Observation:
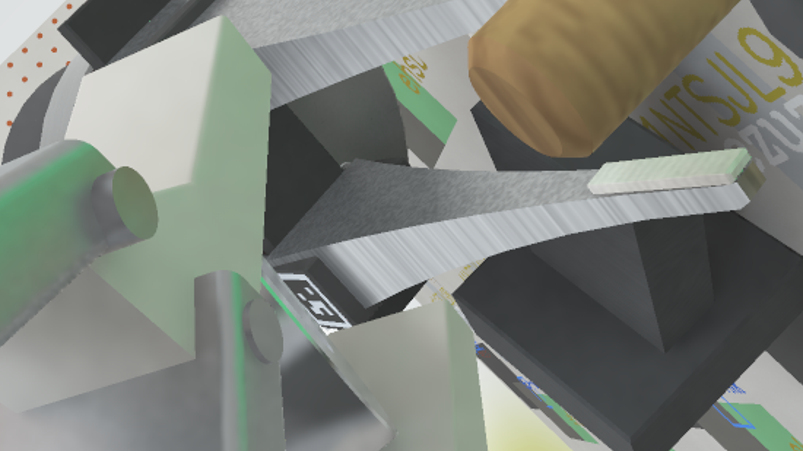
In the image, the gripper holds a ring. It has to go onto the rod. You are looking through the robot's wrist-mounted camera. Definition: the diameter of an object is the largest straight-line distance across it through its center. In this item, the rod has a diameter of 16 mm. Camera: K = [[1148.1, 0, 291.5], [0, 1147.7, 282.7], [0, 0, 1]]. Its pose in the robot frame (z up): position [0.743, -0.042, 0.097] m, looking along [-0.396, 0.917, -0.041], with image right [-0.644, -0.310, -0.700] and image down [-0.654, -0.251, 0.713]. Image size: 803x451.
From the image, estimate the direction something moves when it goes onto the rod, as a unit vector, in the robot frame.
[0.00, 0.00, -1.00]
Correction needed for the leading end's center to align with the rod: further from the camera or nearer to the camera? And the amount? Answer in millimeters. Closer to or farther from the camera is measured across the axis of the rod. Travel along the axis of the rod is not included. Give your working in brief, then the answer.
Leading end at (278, 284), rod at (514, 112)
Gap along the axis ≈ 27.5 mm
Pushed straight on, it lands at (469, 90)
Its miss has a component of 15.1 px further from the camera
Scale that way ≈ 2.81 px/mm
Offset = 15.1 / 2.81 = 5.4 mm
Answer: 5.4 mm nearer
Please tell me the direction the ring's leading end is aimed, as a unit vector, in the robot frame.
[-0.08, -0.11, -0.99]
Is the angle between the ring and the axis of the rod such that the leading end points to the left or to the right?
Right
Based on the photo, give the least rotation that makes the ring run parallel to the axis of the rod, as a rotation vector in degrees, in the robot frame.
[6, -4, 0]
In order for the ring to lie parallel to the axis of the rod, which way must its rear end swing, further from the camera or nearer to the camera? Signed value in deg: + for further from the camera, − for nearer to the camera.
-4
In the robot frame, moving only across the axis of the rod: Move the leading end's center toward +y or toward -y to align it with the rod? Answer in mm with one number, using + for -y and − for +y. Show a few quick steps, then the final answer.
Move to the right ≈ 4.7 mm, along [-0.91, -0.41, 0.00]
Move further from the camera ≈ -5.4 mm, along [-0.41, 0.91, 0.00]
y: 4.7 × -0.41 + -5.4 × 0.91 = -6.8 mm
Answer: 6.8
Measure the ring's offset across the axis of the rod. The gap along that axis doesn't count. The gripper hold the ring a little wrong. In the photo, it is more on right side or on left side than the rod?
Left side
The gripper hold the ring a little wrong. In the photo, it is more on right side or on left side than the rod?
Left side
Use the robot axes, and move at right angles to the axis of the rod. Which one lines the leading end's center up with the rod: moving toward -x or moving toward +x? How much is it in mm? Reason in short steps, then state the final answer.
Move to the right ≈ 4.7 mm, along [-0.91, -0.41, 0.00]
Move further from the camera ≈ -5.4 mm, along [-0.41, 0.91, 0.00]
x: 4.7 × -0.91 + -5.4 × -0.41 = -2.1 mm
Answer: 2.1 mm -x
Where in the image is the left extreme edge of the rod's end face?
(469, 68)
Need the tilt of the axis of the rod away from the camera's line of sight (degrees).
74
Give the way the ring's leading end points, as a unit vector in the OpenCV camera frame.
[0.78, -0.63, -0.03]
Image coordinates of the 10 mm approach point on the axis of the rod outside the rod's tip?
(442, 186)
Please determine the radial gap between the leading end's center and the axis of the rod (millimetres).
7.1
